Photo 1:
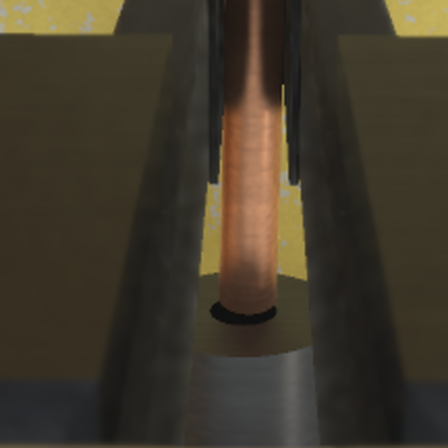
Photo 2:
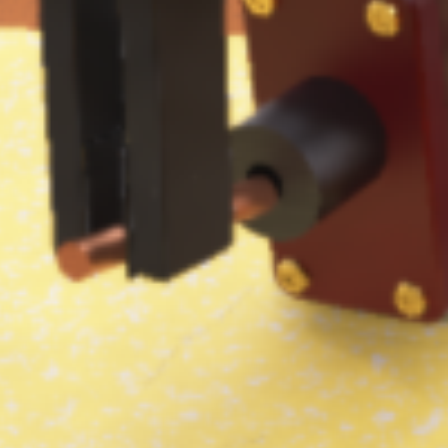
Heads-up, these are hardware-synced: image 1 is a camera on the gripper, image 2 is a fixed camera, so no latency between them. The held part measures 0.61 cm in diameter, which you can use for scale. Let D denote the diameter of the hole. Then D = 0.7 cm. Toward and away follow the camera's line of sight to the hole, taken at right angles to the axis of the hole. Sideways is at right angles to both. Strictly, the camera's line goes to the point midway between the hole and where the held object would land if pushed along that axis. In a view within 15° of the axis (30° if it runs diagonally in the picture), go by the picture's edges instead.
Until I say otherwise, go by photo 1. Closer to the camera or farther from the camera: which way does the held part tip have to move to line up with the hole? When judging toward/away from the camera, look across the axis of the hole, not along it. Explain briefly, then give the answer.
Photo 1: leading end at (247, 296), hole at (243, 310)
Photo 2: leading end at (260, 194), hole at (264, 183)
Let g be the gap along the axis, d the offset away from photo 1's camera, and s the offset to the right in photo 1
s ≈ 0.4 mm
In photo 1 it looks 1.4 mm out along the axis: 0.91 g + 0.41 d = 1.4
In photo 2 it looks 1.1 mm across the axis (down is positive): 0.79 d - 0.61 s = 1.1
Solving: g = 0.8 mm, d = 1.7 mm
Answer: closer
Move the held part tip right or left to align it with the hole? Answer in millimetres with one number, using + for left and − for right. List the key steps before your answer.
Leading end at (247, 296), hole at (243, 310)
Gap along the axis ≈ 0.7 mm
Pushed straight in, it lands at (247, 303)
Its miss has a component of 4.1 px right
Scale that way ≈ 9.6 px/mm
Offset = 4.1 / 9.6 = 0.4 mm
Answer: 0.4
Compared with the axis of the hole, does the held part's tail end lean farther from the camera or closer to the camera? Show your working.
If it were straight, the held part would be seen about 67° from end-on
It's seen about 55° from end-on
Its tail end leans 67 - 55 = 12° closer to the camera, so its leading end points farther from the camera
Answer: closer
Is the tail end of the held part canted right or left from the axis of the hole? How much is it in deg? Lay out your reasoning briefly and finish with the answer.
Leading end at (247, 296)
30 mm back along its center line: (254, 31)
If it were straight, that would be at (249, 15)
The difference has a component of 5.3 px right
At about 9.91 px/mm, that's 5.3 / 9.91 = 0.5 mm
Its tail end leans asin(0.5 / 30) = 1° that way, so its leading end points left
Answer: right, 1°
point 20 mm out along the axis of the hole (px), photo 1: (244, 121)
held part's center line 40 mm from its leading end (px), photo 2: (109, 249)
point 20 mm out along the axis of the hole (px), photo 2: (194, 233)
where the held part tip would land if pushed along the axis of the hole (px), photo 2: (263, 192)
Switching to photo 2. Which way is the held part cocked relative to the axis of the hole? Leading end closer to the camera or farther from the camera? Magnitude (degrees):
farther, 6°
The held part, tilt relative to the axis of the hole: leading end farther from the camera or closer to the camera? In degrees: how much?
farther, 6°
